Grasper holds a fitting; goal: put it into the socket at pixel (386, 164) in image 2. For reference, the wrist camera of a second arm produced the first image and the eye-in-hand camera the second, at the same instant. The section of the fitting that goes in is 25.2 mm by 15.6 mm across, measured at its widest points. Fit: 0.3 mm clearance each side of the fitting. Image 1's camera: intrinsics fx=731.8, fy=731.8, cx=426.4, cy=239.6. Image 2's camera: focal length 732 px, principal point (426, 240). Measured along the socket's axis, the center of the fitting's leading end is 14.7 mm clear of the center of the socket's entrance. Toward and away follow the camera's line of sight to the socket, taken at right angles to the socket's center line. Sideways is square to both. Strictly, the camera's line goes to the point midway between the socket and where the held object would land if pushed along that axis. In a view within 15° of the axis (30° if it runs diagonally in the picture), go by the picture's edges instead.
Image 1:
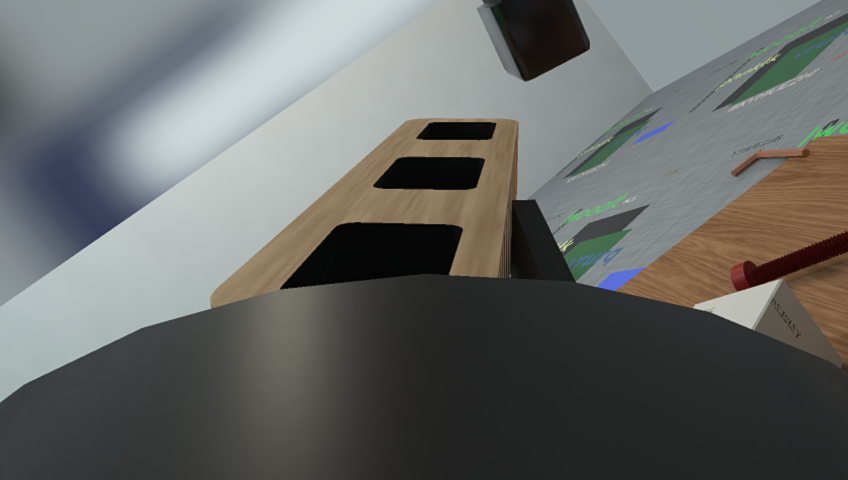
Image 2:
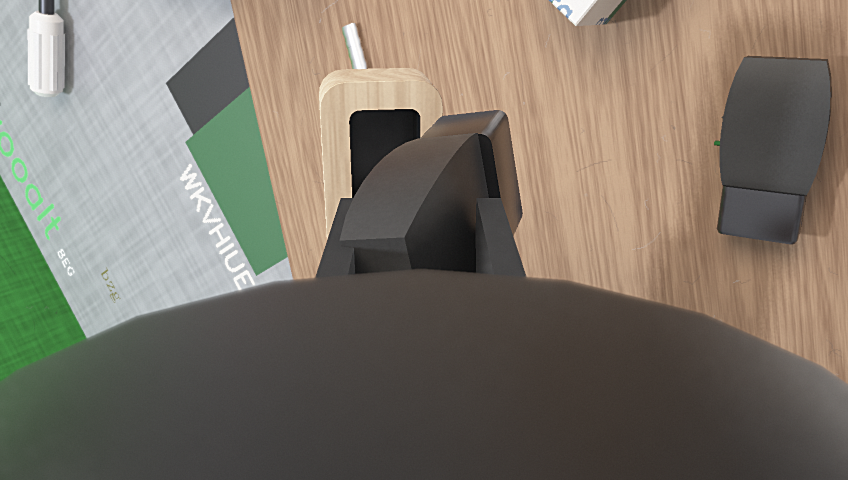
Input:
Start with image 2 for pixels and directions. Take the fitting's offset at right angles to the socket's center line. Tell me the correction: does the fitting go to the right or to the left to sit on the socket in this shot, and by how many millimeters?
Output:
To the left, 18.4 millimeters
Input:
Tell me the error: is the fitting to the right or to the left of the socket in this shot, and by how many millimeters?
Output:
To the right, 18.4 millimeters
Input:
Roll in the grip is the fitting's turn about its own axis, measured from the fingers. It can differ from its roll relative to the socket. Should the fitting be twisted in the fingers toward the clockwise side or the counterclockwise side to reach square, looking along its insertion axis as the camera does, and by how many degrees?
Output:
the clockwise side, 12 degrees
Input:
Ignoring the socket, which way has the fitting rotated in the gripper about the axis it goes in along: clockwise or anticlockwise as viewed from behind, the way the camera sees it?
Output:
anticlockwise
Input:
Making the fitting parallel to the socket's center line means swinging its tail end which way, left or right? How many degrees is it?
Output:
right, 25°
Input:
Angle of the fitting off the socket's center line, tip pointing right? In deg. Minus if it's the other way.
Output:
25
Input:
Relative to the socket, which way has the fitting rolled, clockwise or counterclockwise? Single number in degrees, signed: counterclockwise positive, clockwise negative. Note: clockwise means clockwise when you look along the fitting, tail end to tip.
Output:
11
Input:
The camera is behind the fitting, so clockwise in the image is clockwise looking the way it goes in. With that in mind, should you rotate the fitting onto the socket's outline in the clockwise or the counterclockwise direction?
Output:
Rotate it in the clockwise direction.
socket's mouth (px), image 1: (458, 130)
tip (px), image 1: (546, 61)
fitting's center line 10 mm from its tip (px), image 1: (527, 19)
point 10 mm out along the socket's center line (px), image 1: (458, 85)
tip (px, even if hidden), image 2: (481, 167)
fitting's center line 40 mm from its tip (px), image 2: (426, 253)
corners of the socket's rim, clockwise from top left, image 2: (348, 110), (420, 108), (420, 215), (353, 218)
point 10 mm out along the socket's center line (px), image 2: (390, 177)
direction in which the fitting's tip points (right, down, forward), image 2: [0.30, -0.44, 0.85]
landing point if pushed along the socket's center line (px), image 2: (467, 149)
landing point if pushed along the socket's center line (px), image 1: (544, 128)
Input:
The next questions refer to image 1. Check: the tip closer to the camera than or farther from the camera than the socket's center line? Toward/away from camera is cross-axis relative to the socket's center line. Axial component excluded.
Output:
farther
